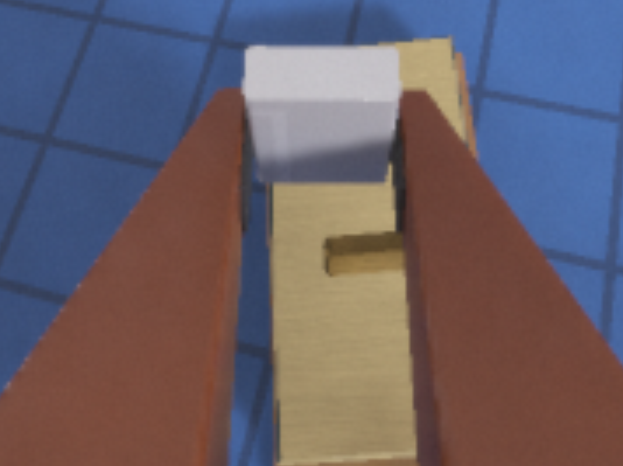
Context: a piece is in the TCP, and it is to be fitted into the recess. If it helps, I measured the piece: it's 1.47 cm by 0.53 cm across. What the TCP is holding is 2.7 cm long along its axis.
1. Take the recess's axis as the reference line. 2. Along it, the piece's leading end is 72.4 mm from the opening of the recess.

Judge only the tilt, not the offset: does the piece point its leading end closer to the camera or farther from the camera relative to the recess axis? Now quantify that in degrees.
Farther, 5°

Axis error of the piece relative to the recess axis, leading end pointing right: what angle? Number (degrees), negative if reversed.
-5

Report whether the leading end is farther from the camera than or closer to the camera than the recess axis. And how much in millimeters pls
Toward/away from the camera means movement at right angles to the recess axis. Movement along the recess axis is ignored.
Closer, 10.2 mm

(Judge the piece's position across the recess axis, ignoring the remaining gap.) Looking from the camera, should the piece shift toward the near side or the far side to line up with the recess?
Far side
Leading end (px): [322, 160]
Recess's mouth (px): [369, 253]
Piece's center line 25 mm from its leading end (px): [321, 81]
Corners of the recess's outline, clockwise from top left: [322, 237], [414, 229], [418, 269], [324, 277]
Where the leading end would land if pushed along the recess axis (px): [368, 319]
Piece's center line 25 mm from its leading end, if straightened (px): [295, 66]
